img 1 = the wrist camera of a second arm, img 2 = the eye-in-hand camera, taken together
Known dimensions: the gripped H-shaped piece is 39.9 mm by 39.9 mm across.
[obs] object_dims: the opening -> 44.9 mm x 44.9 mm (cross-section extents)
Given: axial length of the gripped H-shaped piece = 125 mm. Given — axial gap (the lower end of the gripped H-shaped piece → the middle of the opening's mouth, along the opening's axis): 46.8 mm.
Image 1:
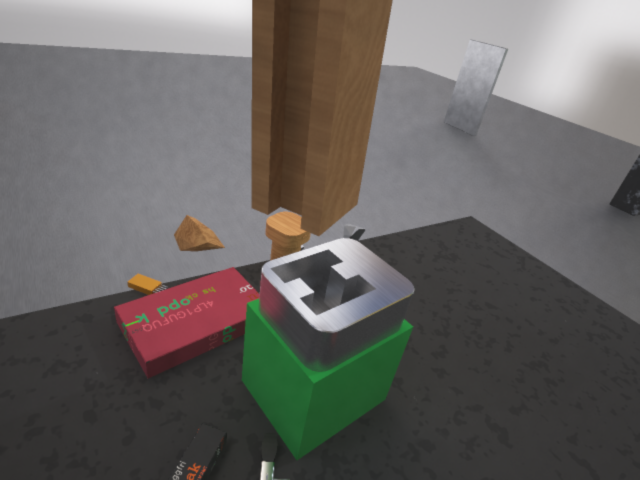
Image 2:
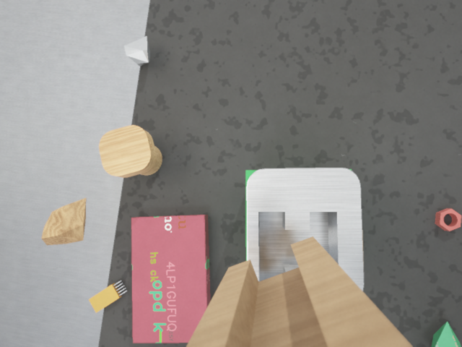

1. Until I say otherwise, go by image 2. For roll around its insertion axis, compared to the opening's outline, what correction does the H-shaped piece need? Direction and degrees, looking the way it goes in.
Clockwise 21°

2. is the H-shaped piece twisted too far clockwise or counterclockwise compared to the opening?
counterclockwise

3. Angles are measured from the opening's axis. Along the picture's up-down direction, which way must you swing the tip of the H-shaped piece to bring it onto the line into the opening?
Downward

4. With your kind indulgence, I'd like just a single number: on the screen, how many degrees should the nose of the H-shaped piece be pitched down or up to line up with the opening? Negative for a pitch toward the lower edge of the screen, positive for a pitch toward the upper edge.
-3°

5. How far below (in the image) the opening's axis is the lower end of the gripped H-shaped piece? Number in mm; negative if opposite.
13.3

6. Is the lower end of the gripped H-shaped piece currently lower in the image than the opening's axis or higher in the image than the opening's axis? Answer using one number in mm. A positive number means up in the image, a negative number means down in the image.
-13.3

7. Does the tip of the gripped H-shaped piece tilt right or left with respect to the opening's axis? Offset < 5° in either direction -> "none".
none

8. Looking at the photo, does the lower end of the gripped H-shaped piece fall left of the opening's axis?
yes

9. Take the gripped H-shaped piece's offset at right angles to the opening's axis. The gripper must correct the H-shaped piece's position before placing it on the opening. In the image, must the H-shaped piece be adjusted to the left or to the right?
To the right

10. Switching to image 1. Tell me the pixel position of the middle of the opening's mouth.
x=323, y=278

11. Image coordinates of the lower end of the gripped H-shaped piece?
x=306, y=206

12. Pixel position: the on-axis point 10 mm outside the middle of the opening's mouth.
x=325, y=265

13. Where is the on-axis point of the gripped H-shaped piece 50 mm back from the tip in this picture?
x=315, y=109

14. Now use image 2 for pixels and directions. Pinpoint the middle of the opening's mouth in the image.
x=297, y=251

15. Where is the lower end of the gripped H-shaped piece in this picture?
x=287, y=295

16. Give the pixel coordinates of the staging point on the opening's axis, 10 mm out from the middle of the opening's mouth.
x=299, y=253

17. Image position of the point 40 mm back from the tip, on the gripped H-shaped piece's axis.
x=292, y=332

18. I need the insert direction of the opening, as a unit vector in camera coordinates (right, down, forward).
[0.10, 0.09, 0.99]

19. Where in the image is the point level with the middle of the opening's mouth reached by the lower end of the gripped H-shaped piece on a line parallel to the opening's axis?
x=282, y=274

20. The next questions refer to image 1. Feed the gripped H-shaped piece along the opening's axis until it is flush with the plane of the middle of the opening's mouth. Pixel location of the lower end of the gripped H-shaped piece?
x=295, y=276

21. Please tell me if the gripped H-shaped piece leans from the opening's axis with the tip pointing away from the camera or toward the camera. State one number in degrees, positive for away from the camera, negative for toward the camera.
1
